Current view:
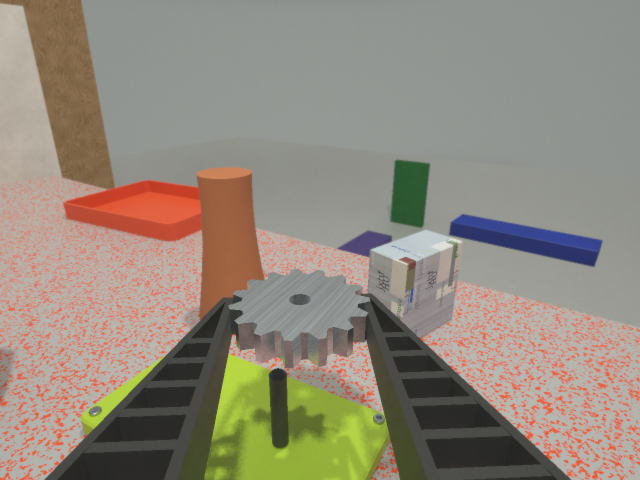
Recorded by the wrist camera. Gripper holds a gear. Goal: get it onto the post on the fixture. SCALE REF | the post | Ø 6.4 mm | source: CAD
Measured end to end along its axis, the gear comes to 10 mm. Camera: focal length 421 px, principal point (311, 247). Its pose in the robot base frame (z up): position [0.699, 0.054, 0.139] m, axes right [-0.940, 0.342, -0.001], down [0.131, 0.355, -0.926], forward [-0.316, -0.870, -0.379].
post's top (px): (277, 371)
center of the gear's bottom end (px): (300, 324)
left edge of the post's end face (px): (271, 372)
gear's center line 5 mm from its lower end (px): (300, 311)
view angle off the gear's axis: 57°
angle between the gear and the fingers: 90°
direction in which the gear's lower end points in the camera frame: [0.01, 0.92, 0.39]
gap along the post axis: 17.9 mm
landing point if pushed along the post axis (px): (300, 366)

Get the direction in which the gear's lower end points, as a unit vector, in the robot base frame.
[-0.01, -0.01, -1.00]

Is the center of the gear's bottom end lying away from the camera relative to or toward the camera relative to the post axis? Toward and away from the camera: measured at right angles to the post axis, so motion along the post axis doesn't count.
away

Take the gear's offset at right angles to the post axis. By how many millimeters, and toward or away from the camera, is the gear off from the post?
2.5 mm away from the camera.

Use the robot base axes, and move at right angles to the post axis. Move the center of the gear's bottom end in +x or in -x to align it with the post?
+x

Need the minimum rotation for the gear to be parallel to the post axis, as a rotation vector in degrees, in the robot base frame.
[0, -1, 0]

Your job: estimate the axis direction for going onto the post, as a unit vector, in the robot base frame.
[0.00, 0.00, -1.00]
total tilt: 1°
